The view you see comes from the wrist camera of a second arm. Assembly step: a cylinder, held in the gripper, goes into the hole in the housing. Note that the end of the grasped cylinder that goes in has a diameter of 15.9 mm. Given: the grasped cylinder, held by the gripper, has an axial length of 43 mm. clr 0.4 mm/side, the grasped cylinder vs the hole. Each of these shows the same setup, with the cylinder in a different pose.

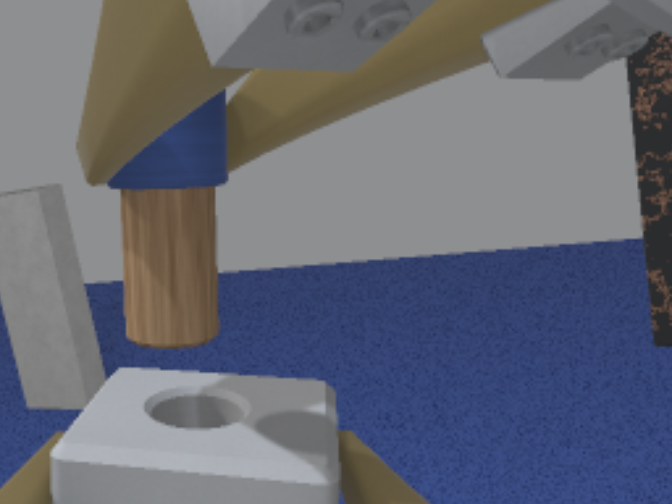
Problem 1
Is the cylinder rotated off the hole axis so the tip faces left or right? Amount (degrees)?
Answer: 2° right

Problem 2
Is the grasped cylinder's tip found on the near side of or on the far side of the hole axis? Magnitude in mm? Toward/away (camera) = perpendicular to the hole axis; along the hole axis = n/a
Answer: 3.1 mm to the near side
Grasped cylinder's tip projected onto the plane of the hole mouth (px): (172, 413)

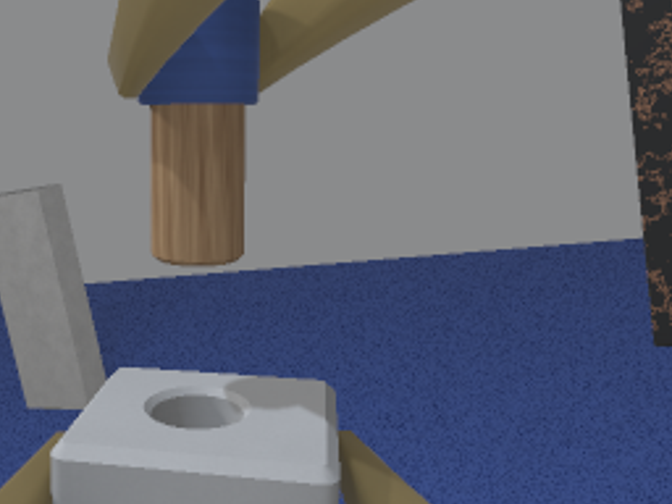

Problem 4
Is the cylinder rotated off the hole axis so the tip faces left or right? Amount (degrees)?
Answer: 0°

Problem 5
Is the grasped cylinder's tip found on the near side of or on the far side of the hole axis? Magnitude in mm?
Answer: 0.0 mm
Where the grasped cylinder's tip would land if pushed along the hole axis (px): (197, 406)

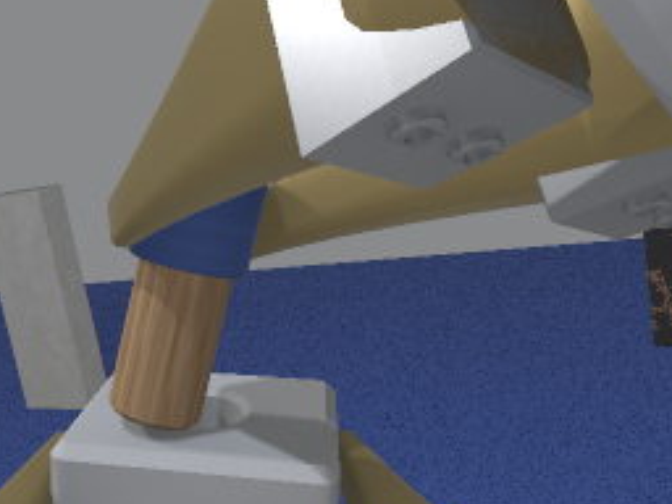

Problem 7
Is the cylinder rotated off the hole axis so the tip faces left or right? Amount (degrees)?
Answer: 13° left

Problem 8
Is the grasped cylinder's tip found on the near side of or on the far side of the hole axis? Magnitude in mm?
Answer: 7.0 mm to the near side
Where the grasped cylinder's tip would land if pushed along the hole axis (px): (153, 422)

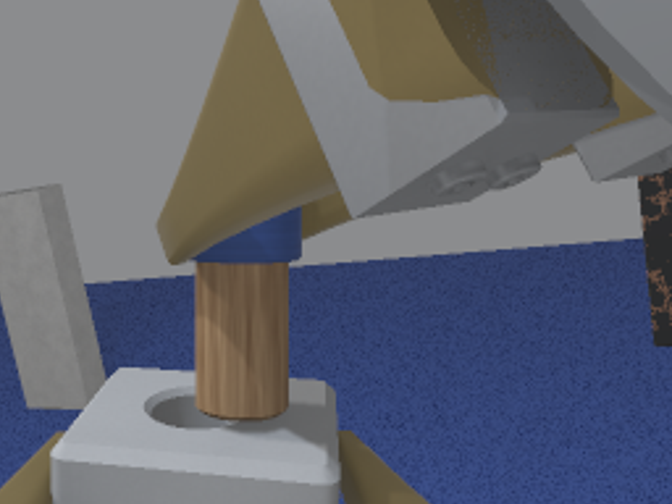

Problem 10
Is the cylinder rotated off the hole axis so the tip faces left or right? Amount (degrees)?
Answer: 0°

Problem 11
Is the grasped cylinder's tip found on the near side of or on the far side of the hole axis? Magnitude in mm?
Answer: 3.7 mm to the near side
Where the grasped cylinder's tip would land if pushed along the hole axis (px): (241, 415)

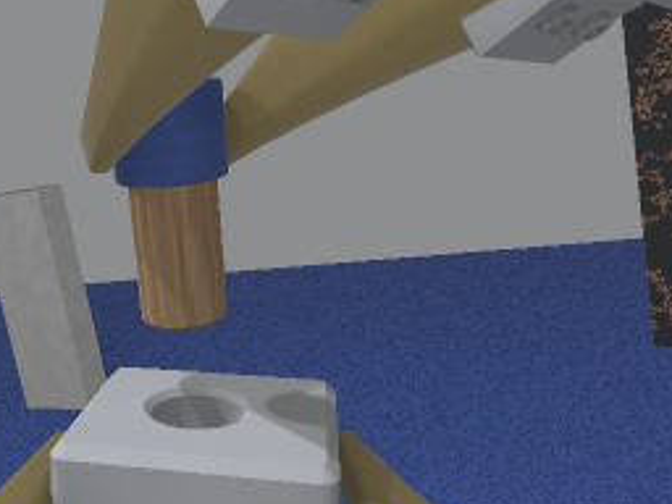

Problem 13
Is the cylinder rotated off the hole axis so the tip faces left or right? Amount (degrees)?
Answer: 5° right

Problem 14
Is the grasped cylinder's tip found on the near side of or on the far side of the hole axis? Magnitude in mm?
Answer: 7.0 mm to the far side
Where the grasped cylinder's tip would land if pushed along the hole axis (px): (185, 391)

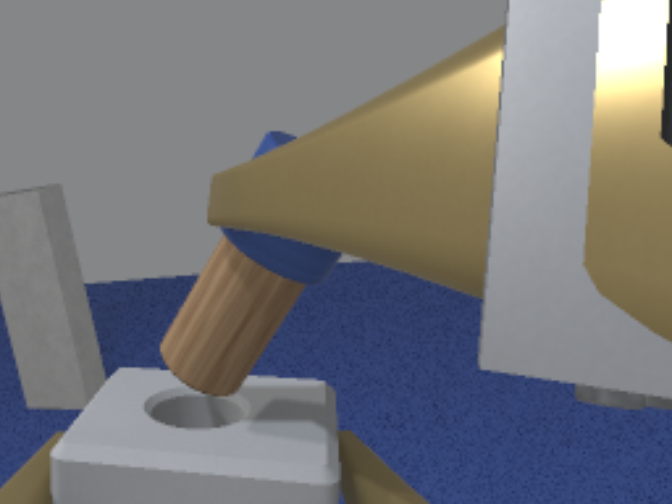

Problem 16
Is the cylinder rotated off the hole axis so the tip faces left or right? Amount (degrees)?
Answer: 27° left

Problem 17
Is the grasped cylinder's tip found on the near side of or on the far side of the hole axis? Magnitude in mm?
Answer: 0.1 mm to the far side
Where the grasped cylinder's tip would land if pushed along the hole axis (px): (197, 406)

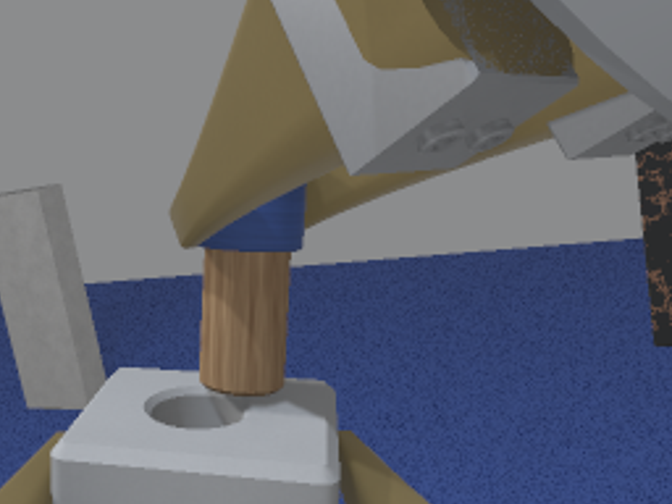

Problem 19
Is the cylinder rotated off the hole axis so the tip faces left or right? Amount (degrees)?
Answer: 2° left

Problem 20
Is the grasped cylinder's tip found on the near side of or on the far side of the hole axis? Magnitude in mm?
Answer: 7.0 mm to the far side
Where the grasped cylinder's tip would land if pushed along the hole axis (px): (241, 392)

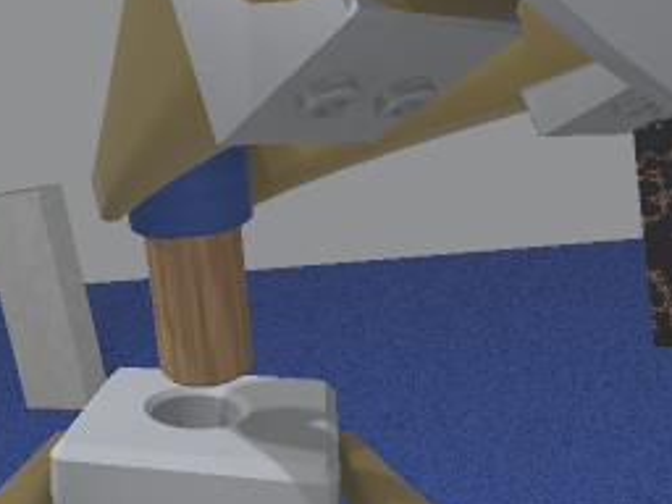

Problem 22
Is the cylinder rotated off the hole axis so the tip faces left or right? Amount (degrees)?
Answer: 6° right

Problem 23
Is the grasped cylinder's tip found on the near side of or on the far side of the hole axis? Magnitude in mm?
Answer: 3.4 mm to the near side
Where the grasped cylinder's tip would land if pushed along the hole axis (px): (207, 414)
